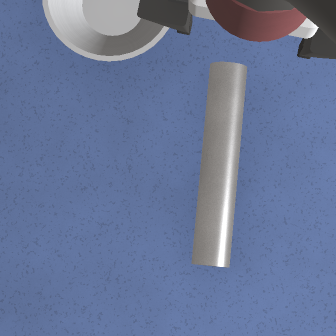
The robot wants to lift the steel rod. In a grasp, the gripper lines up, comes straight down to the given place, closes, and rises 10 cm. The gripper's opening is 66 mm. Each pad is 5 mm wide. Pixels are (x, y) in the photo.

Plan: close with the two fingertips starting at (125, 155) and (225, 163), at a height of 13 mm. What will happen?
A finger hits the steel rod on the way in.
